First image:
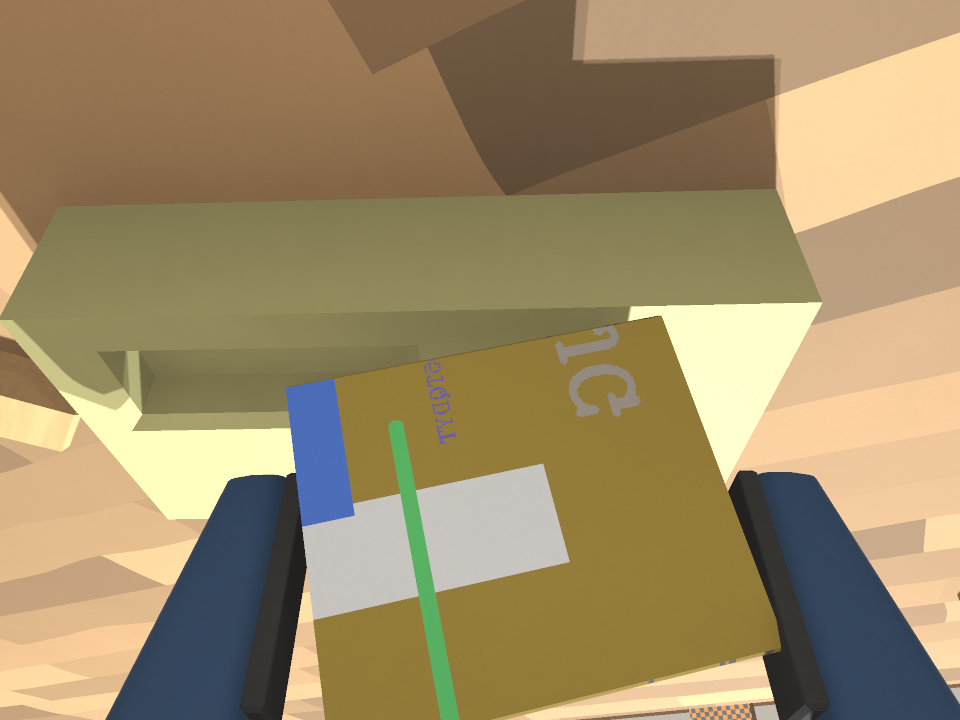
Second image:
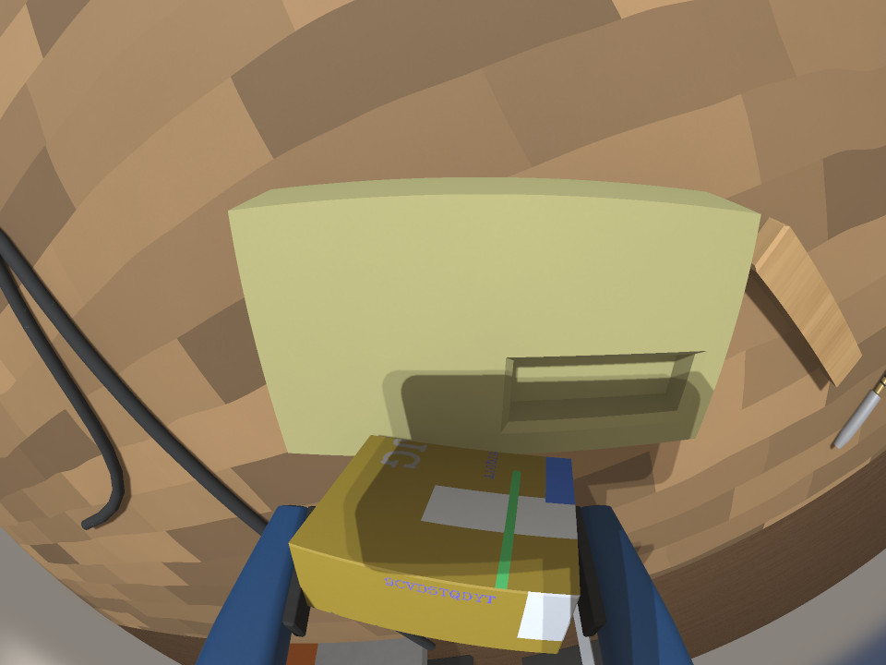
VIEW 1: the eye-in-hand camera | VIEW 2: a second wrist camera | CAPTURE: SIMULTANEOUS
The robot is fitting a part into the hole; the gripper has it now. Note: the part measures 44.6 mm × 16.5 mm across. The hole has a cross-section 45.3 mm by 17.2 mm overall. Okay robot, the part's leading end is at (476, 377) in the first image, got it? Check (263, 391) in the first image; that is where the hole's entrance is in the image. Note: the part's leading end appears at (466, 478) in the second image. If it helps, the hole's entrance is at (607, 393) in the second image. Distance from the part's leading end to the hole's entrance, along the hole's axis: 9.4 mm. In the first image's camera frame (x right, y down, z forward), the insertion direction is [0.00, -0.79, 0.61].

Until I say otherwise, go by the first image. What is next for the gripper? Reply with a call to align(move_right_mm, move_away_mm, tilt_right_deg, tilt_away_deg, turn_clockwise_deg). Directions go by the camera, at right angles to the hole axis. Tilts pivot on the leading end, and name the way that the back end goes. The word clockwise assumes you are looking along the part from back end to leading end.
align(-28.8, 22.3, -14, -10, -1)
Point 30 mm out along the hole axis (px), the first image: (221, 585)
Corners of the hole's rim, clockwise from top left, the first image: (91, 360), (405, 354), (416, 419), (138, 424)
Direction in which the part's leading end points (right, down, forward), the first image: [-0.22, -0.89, 0.41]
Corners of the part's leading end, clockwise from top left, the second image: (371, 434), (571, 458), (559, 516), (375, 491)
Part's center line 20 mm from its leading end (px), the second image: (448, 537)
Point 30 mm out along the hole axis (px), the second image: (655, 491)
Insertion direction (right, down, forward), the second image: [0.00, -0.47, 0.88]
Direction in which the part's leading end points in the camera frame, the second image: [0.21, -0.26, 0.94]
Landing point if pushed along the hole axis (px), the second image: (465, 449)
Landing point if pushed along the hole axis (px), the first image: (476, 320)
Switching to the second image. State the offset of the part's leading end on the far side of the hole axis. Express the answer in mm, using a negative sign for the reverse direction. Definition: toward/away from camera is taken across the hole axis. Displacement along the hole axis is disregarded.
5.2
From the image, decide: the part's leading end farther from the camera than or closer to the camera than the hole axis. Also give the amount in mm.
5.2 mm farther
